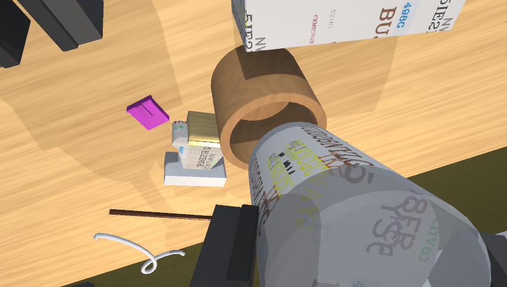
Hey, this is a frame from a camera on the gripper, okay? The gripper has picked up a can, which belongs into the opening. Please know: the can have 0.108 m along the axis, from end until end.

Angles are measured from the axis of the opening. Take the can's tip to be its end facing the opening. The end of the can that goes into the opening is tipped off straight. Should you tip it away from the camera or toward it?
toward
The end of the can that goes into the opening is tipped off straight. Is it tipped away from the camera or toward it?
away
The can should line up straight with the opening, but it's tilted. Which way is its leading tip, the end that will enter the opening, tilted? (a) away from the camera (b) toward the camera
a
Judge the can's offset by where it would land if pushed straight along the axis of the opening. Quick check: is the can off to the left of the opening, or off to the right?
It's off to the right.
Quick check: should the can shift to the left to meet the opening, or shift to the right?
It should shift to the left.
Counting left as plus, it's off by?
-6 mm
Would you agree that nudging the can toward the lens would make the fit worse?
No
